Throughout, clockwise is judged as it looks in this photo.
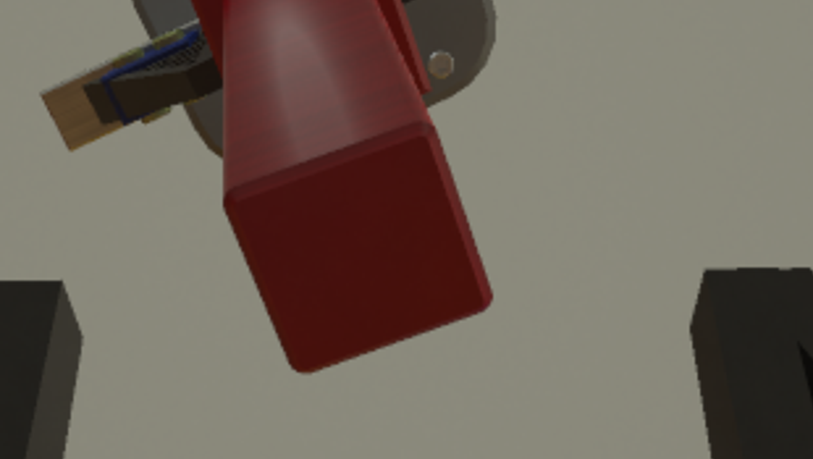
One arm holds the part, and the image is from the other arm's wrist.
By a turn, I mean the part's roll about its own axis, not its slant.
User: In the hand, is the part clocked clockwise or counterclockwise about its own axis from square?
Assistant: Clockwise

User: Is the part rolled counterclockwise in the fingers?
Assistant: No
